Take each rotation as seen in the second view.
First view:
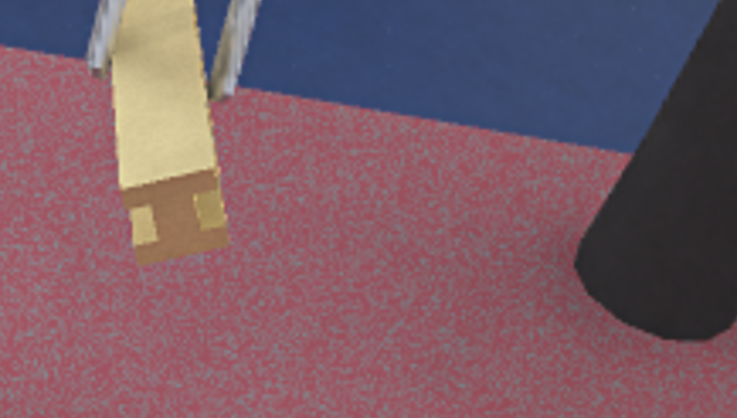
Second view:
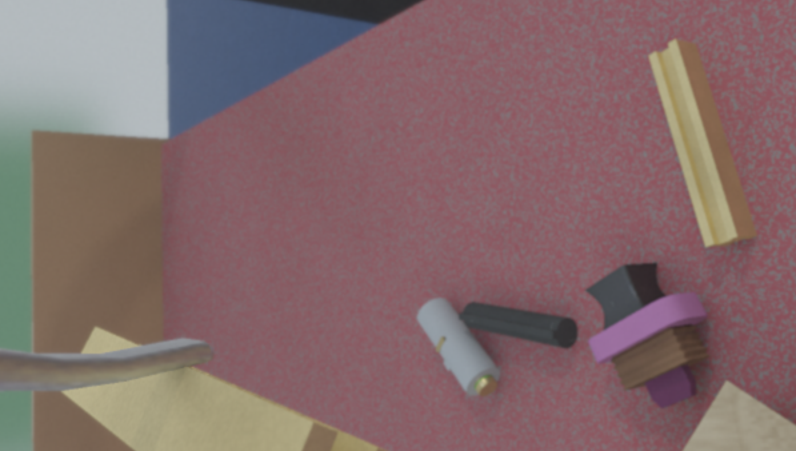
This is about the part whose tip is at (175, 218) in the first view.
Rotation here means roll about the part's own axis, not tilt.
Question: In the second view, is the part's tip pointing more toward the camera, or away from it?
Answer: Away

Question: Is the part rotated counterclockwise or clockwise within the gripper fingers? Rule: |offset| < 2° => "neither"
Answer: Clockwise

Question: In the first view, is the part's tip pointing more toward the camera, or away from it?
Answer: Toward

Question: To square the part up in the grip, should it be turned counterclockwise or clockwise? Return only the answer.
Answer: Counterclockwise
